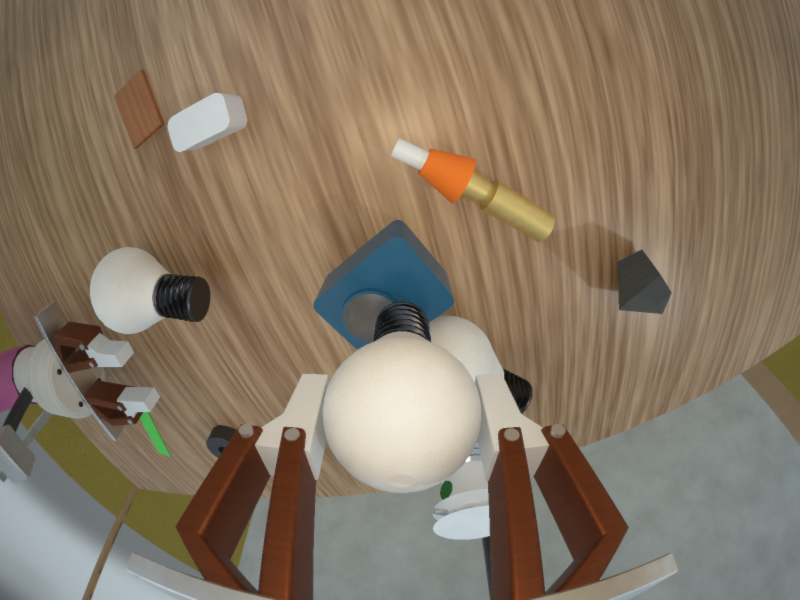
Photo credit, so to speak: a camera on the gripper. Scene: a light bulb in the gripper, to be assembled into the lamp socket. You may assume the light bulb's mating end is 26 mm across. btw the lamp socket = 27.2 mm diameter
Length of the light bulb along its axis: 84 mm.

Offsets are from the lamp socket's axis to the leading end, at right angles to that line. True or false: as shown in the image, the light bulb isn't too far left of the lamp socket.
True

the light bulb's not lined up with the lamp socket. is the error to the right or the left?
to the right
